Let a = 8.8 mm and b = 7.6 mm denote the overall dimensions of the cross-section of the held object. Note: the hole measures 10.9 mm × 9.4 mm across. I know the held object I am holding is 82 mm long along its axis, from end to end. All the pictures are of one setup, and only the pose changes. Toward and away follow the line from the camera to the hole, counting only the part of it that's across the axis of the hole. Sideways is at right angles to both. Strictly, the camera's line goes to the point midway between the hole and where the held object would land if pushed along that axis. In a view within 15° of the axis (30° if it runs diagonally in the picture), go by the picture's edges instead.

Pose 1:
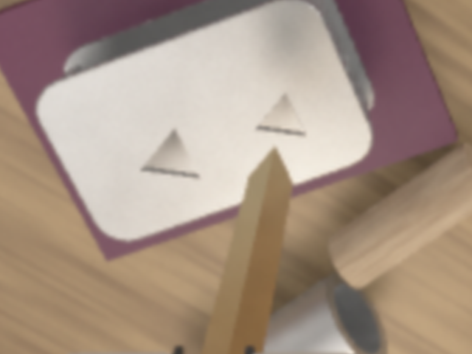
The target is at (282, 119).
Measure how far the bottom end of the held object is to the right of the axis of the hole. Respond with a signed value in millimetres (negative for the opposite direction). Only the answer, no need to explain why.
0
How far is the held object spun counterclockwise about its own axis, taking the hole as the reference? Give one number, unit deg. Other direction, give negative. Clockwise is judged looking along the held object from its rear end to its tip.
0.0
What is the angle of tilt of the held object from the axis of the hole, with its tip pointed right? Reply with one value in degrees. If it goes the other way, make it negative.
0.2
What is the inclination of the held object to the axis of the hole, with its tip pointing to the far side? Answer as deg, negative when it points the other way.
-0.1
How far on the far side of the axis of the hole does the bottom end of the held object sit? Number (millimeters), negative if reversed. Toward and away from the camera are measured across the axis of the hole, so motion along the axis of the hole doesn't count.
0

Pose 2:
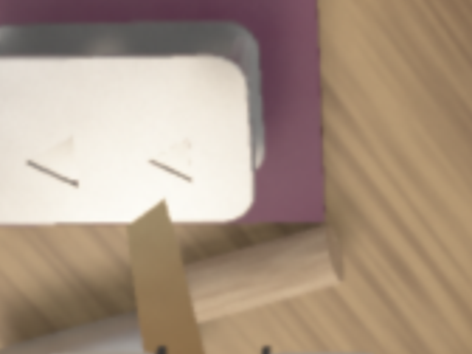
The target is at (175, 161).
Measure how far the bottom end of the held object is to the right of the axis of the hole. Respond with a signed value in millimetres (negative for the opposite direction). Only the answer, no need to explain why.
0
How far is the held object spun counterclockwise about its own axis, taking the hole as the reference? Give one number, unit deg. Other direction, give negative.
-0.8
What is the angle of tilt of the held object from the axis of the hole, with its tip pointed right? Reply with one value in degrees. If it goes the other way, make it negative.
-13.6
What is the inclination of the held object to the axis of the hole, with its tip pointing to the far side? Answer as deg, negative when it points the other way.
16.5
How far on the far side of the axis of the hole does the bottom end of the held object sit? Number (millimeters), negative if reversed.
-4

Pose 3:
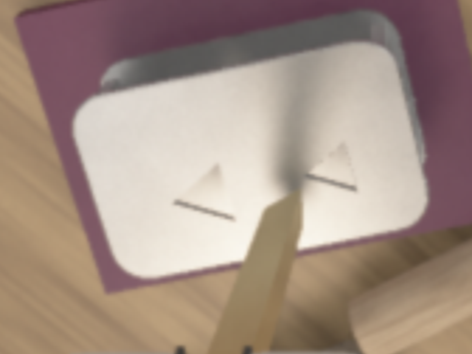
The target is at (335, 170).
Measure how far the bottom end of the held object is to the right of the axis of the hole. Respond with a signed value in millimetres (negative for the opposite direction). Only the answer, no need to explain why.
-8
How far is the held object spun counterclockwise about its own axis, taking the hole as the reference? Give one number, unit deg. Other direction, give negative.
-12.8
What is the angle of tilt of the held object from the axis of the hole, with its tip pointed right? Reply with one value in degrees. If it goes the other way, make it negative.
3.1
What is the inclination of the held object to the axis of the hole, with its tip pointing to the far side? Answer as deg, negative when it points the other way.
5.4
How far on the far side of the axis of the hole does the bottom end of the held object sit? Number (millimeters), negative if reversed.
7

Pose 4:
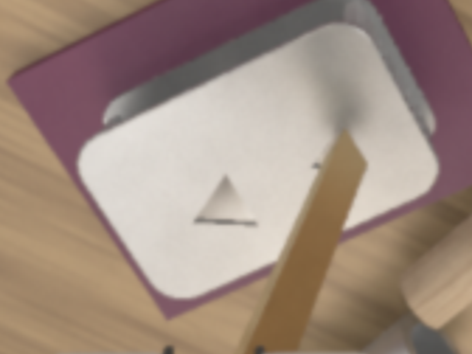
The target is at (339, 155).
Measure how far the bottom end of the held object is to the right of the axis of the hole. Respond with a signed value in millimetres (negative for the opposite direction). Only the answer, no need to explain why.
1
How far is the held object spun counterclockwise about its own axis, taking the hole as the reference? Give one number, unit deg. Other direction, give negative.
2.7
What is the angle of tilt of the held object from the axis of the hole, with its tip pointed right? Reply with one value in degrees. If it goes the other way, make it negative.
11.5
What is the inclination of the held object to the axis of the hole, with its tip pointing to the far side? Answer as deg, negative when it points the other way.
-7.2
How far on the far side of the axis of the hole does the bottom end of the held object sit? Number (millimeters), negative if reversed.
-4

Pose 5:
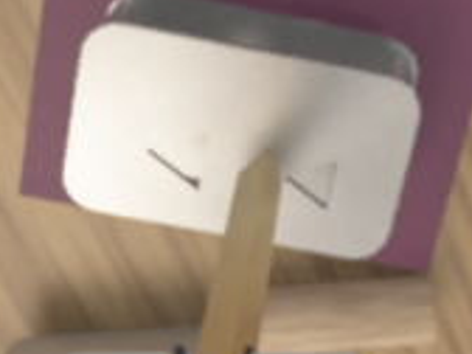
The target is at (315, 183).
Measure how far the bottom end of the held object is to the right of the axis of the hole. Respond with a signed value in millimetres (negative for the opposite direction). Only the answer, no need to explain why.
-11
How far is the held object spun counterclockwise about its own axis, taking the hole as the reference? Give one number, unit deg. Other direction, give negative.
26.7
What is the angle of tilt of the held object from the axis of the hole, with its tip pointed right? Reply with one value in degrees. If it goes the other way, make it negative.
-1.3
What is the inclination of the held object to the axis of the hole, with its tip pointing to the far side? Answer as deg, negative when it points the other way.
0.0
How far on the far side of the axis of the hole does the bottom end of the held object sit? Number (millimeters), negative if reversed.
-3

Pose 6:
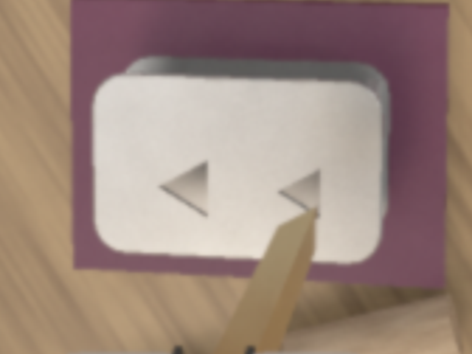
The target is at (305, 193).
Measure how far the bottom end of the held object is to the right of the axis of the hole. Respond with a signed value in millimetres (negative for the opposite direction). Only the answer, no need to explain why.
3
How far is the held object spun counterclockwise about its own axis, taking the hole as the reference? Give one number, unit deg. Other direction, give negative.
-0.9
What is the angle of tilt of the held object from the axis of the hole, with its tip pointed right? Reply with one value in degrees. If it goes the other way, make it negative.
0.0
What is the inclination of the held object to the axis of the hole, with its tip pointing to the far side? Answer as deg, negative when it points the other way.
0.0
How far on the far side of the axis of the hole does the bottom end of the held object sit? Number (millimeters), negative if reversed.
-4

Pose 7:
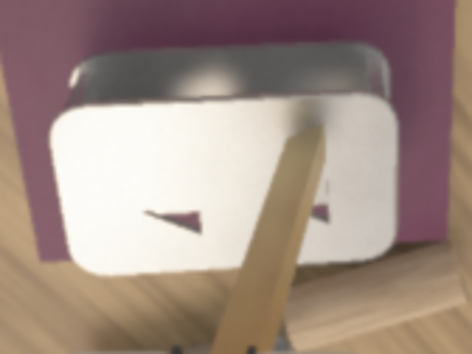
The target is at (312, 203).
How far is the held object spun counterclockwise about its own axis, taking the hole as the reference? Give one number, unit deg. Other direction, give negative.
-0.4
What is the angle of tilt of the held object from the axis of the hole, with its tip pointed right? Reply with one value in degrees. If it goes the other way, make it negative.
11.3
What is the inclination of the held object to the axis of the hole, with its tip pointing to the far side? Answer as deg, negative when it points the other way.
0.3
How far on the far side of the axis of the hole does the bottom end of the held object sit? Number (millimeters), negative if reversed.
-16

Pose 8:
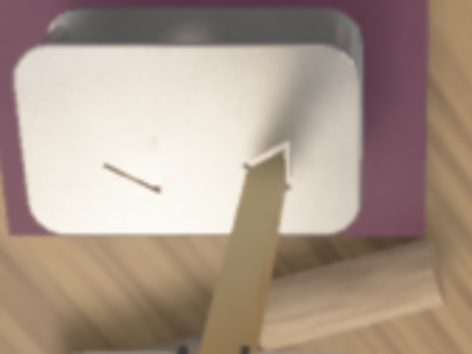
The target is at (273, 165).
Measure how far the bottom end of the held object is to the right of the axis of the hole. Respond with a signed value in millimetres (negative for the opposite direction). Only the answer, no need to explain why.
0
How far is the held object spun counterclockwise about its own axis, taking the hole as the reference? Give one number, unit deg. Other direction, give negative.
0.0
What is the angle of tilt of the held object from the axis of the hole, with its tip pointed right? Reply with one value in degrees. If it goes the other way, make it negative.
0.0
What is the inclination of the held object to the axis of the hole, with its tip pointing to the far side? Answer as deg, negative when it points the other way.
0.0
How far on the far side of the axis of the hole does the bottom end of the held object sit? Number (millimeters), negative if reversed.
0
